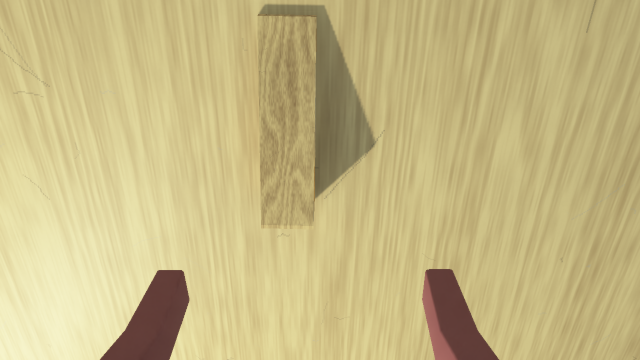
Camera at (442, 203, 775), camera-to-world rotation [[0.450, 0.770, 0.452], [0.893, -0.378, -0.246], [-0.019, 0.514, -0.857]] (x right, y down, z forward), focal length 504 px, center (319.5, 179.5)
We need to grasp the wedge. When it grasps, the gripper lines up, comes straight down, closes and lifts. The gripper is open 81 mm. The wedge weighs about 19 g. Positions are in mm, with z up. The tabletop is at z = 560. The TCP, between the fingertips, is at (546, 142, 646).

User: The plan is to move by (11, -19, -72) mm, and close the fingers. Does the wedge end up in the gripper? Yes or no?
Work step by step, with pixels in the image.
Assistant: Open fingertips: (203, 211) and (370, 210)
Their height above the table: 14 mm
Way in: clear.
The fingers overlap it by 12 mm from their tips.
Width at the pads: 24 mm
Once gripped, the pads press on it head-on.
Weight: about 19 g
Center of mass: (288, 148), 31 mm horizontally from the middle of where it's gripped
The pads can hold that.
Answer: Yes

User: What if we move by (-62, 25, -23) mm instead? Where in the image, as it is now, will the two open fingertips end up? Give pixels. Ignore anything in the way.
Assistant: (158, 77) and (416, 74)

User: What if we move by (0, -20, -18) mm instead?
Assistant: (155, 271) and (367, 270)
